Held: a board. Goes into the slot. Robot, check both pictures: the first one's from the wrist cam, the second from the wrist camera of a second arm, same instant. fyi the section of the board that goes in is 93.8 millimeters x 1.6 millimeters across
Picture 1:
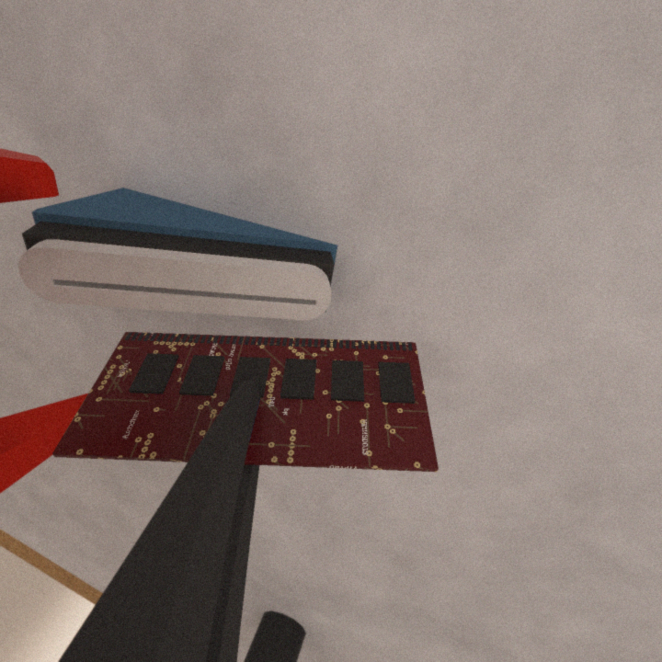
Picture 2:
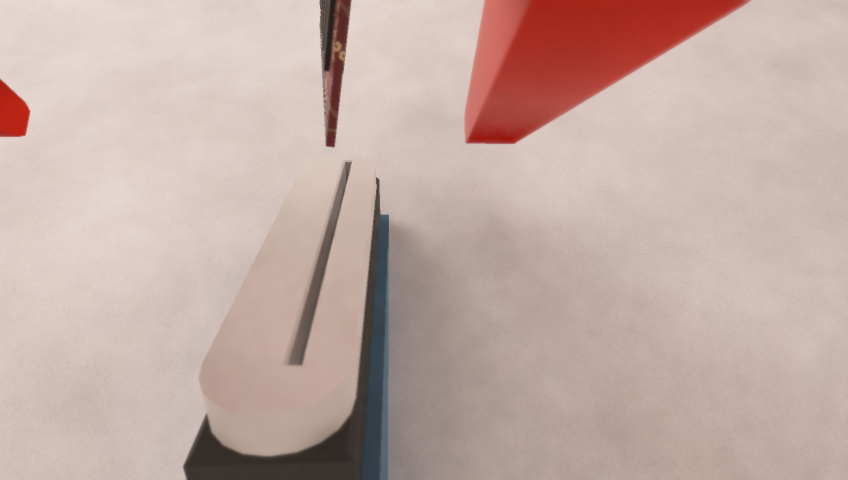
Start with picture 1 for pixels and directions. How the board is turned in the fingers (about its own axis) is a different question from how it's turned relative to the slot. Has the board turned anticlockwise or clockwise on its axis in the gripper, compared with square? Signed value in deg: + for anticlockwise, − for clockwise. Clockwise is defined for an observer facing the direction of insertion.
-1
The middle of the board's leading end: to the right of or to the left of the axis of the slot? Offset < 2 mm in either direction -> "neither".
Right
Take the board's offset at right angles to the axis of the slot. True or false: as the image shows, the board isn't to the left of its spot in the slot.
True
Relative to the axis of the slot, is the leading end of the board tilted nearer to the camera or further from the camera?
Nearer
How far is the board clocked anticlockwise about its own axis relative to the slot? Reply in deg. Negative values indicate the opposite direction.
8
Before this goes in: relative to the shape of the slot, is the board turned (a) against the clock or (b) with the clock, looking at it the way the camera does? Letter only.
a
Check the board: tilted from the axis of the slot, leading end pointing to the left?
No
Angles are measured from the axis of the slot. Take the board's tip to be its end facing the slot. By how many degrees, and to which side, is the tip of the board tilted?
5° to the right
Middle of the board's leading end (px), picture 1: (270, 338)
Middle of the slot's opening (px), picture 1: (192, 293)
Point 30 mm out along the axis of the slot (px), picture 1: (174, 340)
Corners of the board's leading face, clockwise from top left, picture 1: (133, 331), (408, 341), (407, 345), (134, 335)
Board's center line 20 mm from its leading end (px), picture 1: (260, 387)
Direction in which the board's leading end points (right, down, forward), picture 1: [0.03, -0.70, 0.72]
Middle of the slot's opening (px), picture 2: (331, 225)
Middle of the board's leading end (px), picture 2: (324, 69)
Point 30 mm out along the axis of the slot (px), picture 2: (320, 89)
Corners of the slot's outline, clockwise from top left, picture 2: (344, 162), (351, 162), (303, 354), (289, 355)
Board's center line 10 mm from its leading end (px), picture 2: (328, 27)
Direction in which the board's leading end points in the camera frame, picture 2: [-0.19, 0.82, 0.54]
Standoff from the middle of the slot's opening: 30 mm
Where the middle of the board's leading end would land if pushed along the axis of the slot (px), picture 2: (333, 180)
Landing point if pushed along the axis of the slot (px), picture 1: (271, 293)
